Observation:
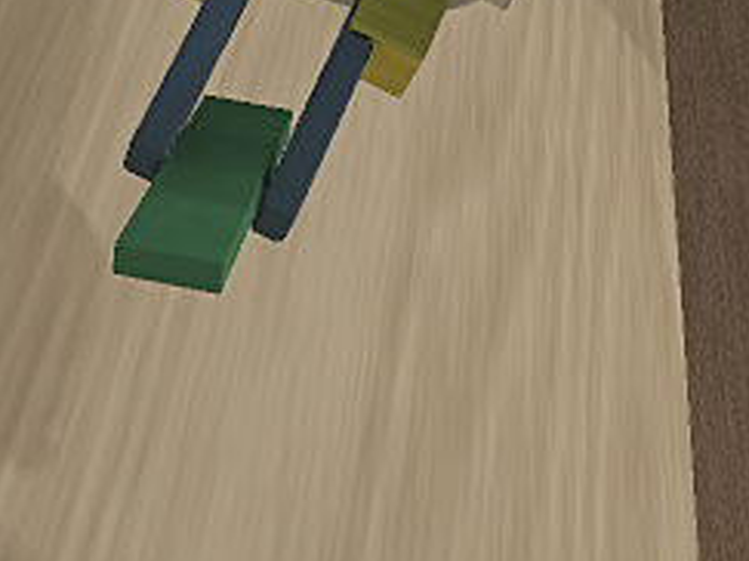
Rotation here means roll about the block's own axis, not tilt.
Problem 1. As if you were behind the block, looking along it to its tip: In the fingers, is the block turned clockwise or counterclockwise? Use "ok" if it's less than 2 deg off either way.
clockwise
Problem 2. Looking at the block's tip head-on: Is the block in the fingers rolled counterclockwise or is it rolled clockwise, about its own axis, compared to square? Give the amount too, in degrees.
16 deg counterclockwise
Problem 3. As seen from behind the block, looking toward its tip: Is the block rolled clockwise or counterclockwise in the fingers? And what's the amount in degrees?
16 deg clockwise
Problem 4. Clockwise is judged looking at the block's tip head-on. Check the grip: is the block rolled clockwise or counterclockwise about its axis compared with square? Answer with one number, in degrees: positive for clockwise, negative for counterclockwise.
-16
